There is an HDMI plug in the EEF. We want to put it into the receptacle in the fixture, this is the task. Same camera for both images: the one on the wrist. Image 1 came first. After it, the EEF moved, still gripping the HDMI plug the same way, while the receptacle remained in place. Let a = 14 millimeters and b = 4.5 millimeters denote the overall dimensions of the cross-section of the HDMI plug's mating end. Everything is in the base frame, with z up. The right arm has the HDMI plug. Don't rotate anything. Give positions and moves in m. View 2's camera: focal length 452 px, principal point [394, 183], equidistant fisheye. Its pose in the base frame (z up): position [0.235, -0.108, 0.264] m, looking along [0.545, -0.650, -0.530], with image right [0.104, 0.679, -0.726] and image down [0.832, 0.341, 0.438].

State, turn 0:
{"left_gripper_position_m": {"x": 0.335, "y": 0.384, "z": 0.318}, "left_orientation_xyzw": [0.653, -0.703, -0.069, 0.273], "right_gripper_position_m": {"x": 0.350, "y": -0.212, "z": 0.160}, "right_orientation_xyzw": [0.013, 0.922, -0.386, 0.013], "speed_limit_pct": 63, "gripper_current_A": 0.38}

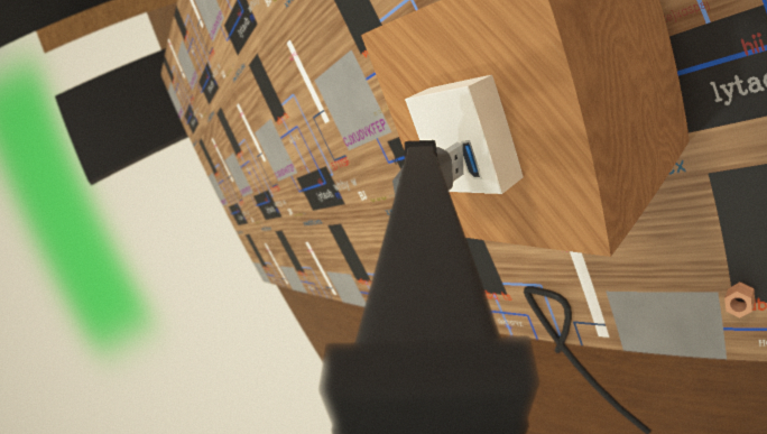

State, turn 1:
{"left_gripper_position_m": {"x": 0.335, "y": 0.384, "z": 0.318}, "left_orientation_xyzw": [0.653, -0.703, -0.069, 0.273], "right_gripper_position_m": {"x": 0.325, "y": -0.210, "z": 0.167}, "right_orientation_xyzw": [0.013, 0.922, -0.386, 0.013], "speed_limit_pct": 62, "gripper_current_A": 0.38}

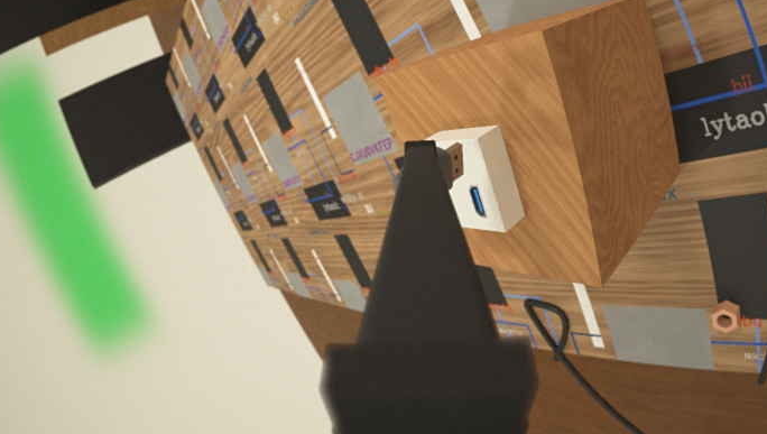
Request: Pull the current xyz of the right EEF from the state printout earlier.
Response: {"x": 0.325, "y": -0.210, "z": 0.167}
